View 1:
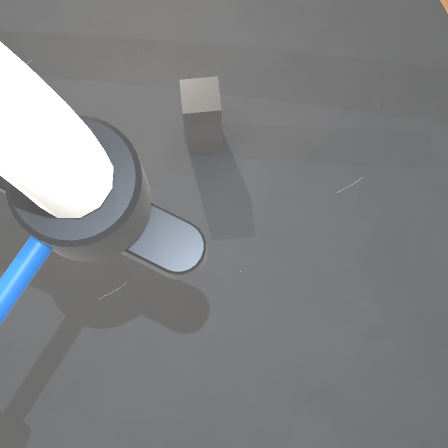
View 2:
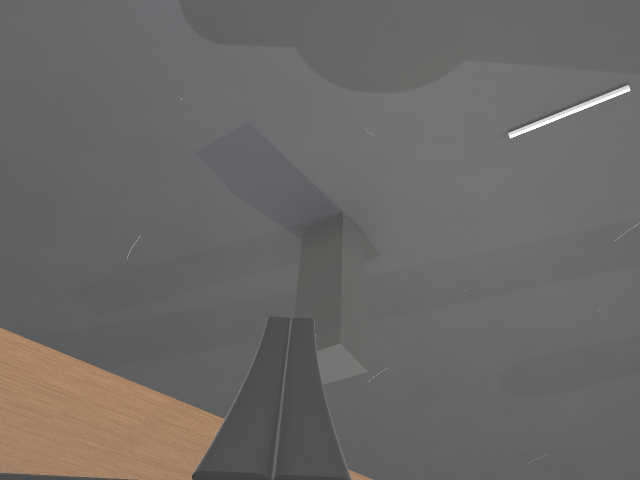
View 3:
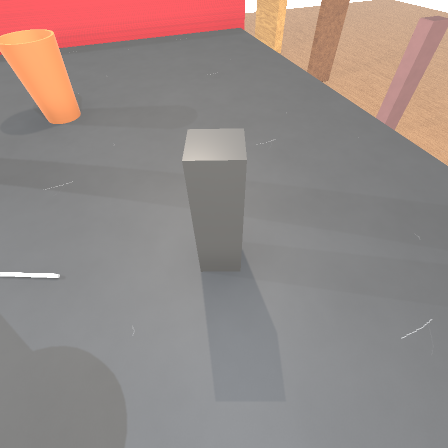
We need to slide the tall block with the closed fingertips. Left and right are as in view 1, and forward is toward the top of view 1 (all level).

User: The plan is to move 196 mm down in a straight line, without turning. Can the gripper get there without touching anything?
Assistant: Yes
